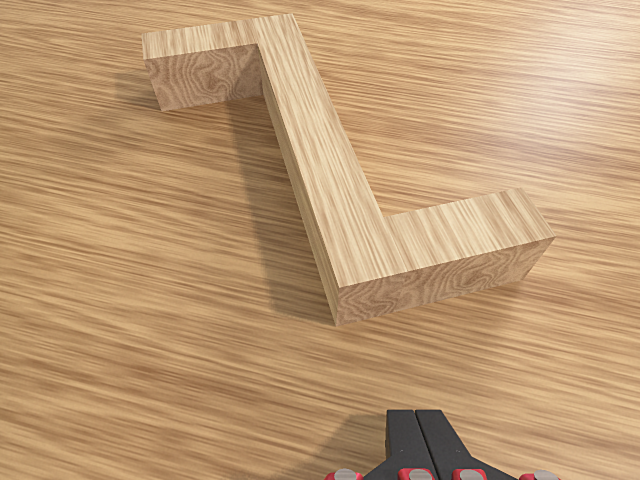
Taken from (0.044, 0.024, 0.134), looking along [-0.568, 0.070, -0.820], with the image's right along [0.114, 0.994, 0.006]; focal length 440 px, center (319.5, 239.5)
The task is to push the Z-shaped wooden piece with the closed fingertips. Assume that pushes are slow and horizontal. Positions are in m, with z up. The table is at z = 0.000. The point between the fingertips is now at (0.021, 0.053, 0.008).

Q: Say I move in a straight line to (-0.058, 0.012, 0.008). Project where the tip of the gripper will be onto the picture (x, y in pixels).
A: (253, 212)

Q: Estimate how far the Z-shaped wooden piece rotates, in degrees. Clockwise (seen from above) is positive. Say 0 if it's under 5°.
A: 15

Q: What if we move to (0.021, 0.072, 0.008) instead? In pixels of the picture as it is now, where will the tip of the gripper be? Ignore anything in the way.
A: (481, 419)
